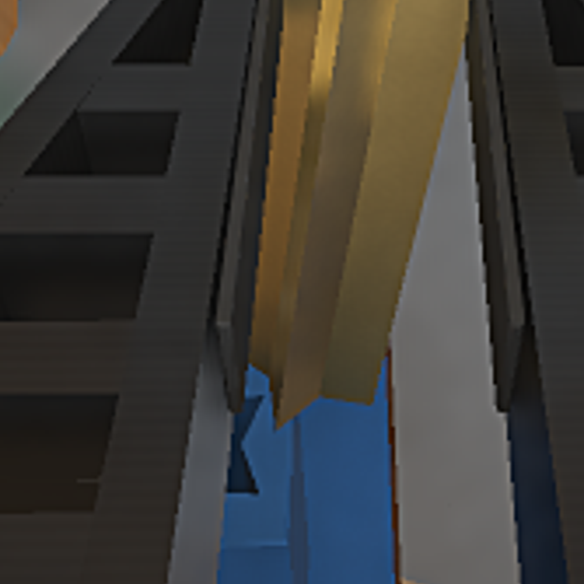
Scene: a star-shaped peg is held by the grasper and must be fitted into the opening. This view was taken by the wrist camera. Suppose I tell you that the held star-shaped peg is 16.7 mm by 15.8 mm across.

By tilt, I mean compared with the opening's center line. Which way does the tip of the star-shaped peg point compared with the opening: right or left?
Left
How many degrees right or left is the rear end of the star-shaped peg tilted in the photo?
7.4° right.
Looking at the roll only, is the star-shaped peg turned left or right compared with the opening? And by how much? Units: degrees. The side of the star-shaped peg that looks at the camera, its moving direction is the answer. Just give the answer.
left, 2.0 deg
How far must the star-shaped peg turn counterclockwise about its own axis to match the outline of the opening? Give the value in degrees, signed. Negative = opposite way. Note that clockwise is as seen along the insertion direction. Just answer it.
2.0
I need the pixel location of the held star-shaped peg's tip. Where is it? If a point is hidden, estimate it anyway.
(306, 358)
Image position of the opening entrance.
(195, 445)
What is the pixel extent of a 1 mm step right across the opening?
9.2
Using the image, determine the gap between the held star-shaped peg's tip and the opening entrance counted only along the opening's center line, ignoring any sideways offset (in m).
0.0140 m
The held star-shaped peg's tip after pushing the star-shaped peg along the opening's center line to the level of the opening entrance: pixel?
(310, 424)
